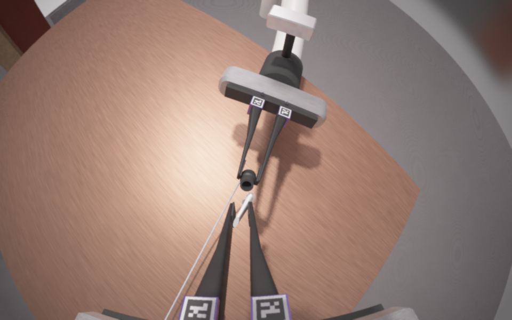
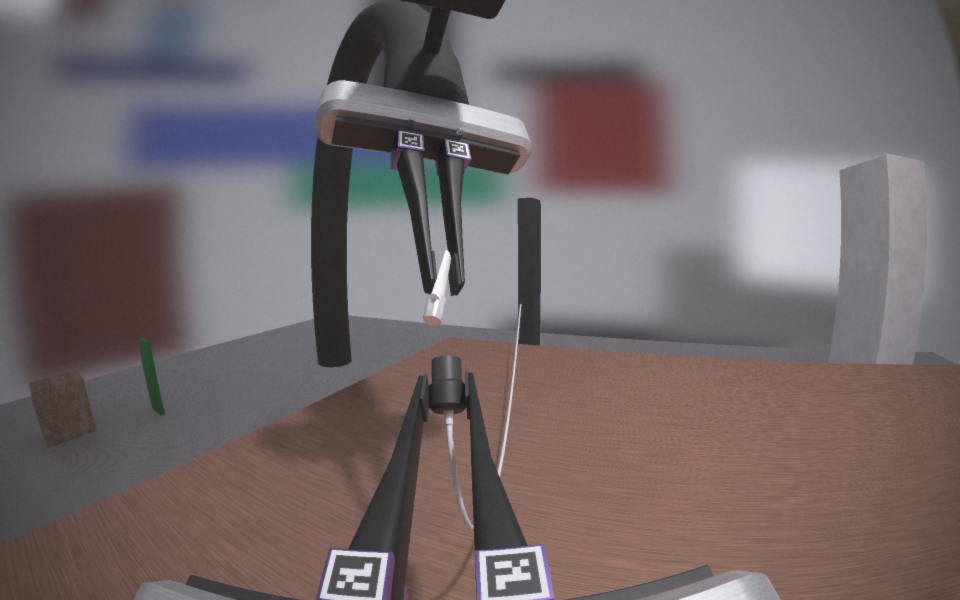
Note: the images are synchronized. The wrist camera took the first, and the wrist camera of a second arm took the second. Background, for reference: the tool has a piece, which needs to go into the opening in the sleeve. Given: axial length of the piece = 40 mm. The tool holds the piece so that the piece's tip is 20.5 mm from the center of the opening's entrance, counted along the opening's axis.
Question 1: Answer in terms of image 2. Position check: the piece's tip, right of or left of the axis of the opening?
Left
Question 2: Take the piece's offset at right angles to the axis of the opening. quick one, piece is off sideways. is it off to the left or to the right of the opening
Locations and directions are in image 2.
to the left
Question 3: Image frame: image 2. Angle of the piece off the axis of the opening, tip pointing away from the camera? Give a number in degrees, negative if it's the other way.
-4
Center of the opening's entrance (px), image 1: (246, 185)
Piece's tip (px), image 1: (251, 196)
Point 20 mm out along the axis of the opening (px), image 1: (244, 195)
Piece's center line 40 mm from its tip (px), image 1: (236, 221)
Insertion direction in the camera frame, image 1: [0.06, -0.34, 0.94]
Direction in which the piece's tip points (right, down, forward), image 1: [0.28, -0.34, 0.90]
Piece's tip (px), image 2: (432, 320)
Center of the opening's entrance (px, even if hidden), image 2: (446, 360)
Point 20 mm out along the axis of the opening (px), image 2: (445, 322)
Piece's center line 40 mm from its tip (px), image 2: (447, 258)
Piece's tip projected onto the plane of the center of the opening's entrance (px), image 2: (432, 360)
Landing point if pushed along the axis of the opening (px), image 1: (252, 186)
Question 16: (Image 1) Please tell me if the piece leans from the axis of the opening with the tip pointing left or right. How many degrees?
Right, 13°
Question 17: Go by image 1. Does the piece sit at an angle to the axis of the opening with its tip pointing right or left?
Right
